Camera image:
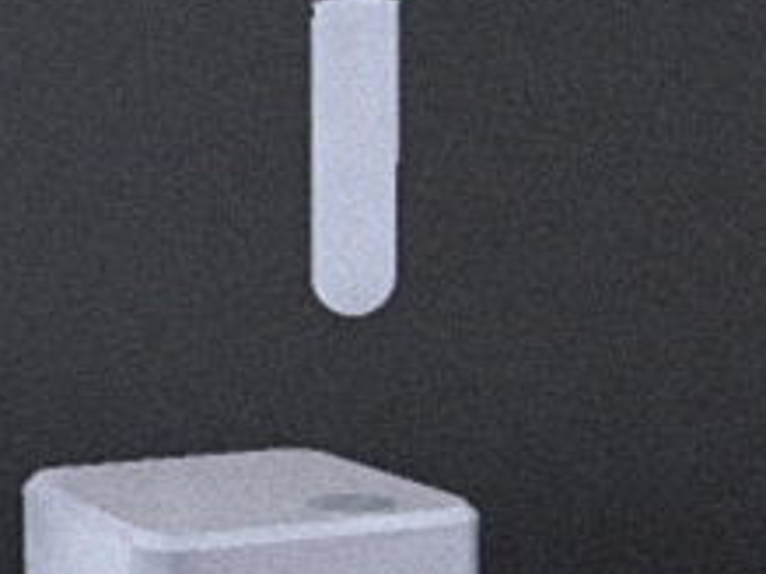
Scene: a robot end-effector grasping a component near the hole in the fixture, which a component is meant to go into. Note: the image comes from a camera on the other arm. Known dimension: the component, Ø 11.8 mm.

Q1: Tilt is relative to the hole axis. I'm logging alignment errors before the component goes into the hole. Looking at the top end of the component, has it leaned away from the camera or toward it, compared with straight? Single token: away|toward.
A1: away

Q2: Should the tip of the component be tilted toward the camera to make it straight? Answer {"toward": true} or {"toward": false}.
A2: {"toward": false}
